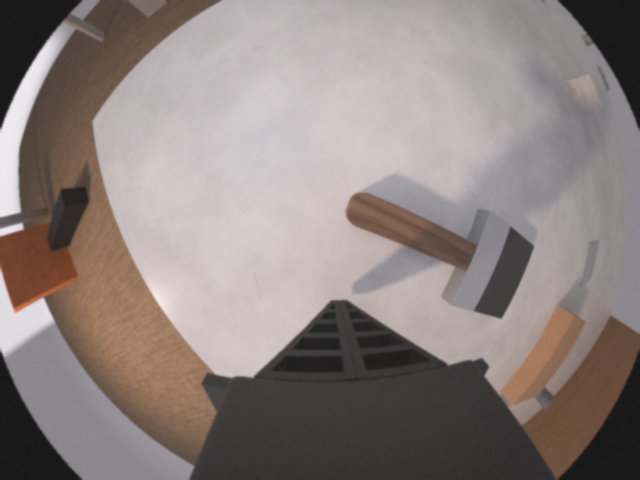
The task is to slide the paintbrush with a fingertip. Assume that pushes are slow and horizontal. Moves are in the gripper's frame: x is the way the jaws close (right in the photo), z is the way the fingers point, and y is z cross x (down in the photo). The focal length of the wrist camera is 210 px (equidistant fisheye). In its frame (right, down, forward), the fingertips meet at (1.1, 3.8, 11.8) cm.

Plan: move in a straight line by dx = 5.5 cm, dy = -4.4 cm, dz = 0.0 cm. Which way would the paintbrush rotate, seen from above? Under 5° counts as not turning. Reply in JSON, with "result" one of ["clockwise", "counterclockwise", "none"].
{"result": "clockwise"}

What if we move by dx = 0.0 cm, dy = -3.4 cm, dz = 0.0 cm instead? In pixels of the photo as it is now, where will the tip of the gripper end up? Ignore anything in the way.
(340, 248)

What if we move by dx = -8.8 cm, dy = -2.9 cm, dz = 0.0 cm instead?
(193, 256)

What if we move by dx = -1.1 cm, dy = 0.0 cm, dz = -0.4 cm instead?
(320, 308)
